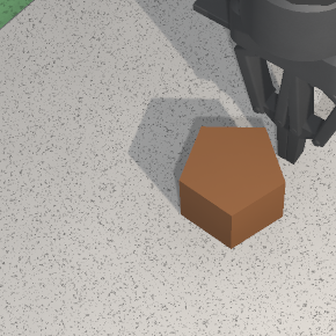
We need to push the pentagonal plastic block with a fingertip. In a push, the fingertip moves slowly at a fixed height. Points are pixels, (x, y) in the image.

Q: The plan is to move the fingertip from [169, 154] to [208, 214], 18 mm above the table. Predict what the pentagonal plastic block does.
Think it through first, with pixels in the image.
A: In the image, it goes mostly down.
The center of mass is at [232, 183].
The push's line passes left of the center of mass.
Pushing down, left of the center of mass, turns it counterclockwise.
Answer: It slides, and turns counterclockwise by about 40° (seen from above).
